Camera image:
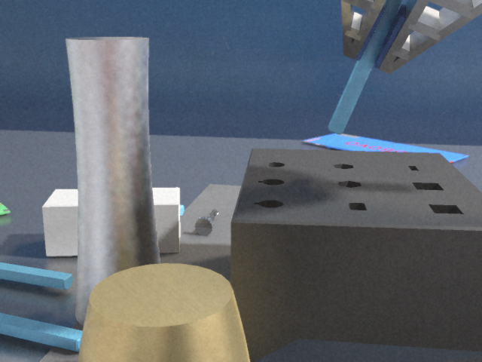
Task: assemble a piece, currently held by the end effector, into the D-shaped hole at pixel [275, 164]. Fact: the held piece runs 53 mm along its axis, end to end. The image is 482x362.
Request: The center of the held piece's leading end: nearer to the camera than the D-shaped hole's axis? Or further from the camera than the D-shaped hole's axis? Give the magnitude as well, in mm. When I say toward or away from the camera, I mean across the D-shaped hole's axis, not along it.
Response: nearer, 16 mm
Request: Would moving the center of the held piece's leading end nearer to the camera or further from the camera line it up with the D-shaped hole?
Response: further
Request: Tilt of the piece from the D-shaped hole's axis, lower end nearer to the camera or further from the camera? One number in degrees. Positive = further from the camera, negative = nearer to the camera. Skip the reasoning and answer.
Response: 0
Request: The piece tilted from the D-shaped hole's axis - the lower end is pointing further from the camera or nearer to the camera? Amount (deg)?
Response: 0°
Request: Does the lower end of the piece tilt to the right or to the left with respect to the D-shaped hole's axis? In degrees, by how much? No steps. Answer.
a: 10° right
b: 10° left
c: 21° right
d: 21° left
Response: d
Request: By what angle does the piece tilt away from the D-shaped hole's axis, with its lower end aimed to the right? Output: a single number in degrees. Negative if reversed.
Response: -21
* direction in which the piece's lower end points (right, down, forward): [-0.37, 0.89, 0.29]
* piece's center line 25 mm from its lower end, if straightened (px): (336, 63)
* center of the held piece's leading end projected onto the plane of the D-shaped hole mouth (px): (330, 176)
